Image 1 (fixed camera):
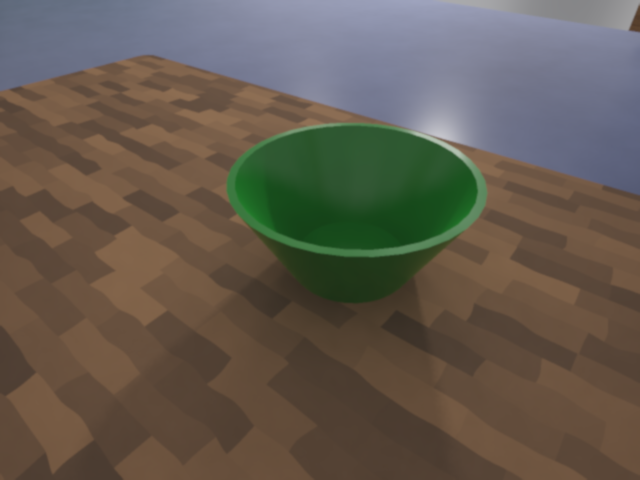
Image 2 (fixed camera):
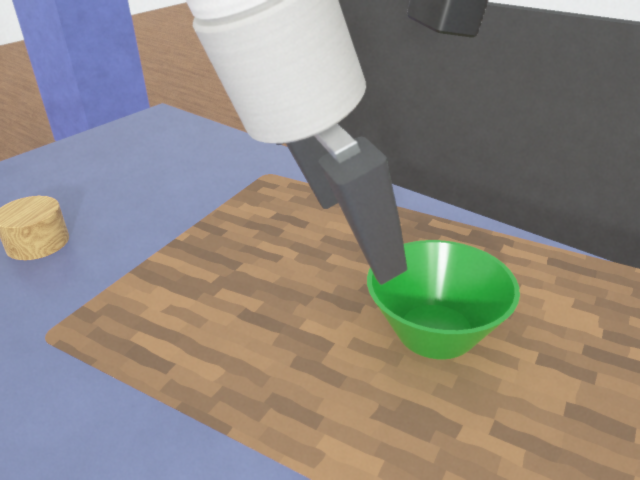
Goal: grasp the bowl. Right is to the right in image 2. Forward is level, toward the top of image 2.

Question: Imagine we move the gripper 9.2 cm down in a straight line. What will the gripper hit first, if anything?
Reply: Nothing
